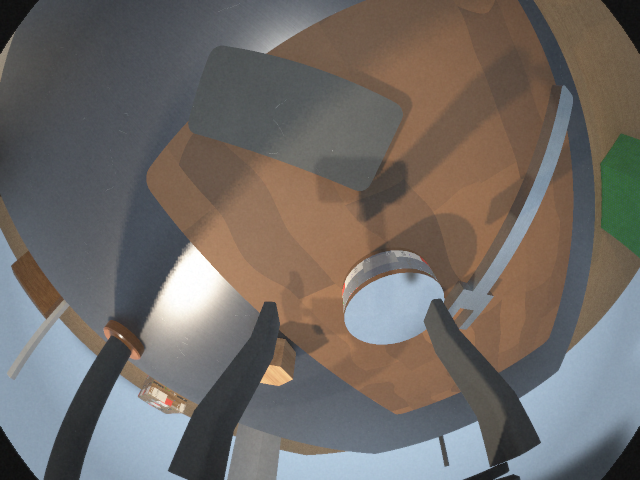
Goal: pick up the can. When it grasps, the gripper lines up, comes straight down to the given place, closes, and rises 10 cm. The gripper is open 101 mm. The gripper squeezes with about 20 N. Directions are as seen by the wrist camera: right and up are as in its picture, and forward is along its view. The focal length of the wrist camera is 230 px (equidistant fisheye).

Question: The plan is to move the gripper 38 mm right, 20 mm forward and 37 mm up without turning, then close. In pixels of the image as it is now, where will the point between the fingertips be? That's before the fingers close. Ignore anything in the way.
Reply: [402, 256]

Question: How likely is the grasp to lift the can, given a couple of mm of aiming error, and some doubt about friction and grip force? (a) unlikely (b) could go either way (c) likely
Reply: a
